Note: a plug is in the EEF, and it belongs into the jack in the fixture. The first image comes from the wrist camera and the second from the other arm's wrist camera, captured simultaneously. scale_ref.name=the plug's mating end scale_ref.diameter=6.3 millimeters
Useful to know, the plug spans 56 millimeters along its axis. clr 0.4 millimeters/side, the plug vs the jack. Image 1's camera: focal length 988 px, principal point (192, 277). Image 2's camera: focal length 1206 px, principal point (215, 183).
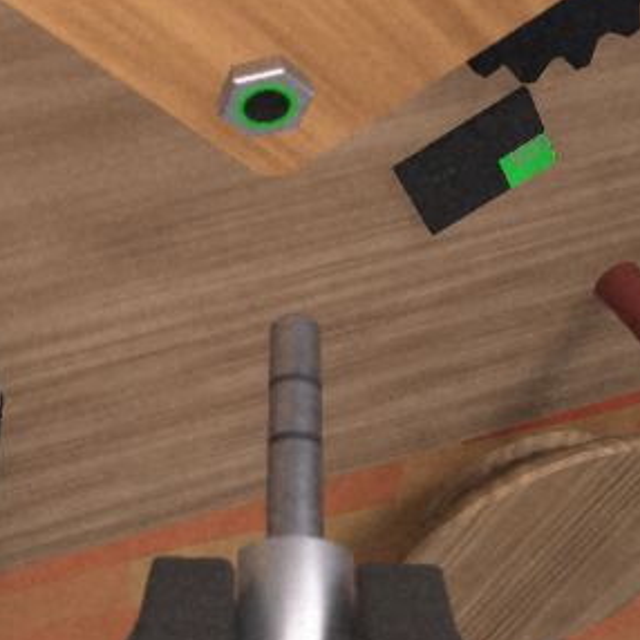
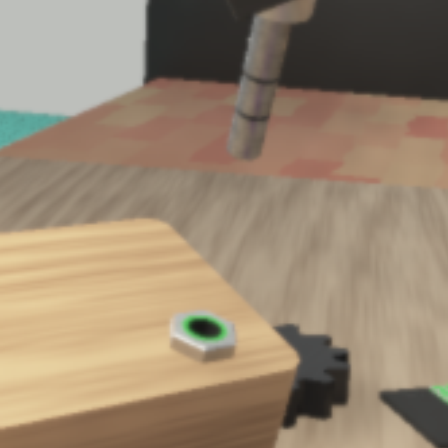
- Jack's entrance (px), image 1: (266, 106)
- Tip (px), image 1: (295, 323)
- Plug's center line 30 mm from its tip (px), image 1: (294, 557)
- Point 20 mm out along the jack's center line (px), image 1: (282, 211)
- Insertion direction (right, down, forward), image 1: [-0.06, -0.81, 0.58]
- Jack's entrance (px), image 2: (204, 328)
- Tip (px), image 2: (243, 154)
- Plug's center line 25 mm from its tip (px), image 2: (270, 32)
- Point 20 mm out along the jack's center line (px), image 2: (225, 240)
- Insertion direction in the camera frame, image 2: [-0.20, 0.88, 0.43]
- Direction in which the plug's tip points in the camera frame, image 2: [-0.18, 0.83, 0.53]
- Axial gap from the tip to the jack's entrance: 38 mm
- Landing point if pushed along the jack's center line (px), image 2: (202, 329)
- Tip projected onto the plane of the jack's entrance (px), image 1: (263, 105)
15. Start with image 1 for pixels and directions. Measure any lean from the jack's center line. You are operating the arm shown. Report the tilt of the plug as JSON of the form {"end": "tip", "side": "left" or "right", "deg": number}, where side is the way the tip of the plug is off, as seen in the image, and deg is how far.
{"end": "tip", "side": "right", "deg": 7.1}
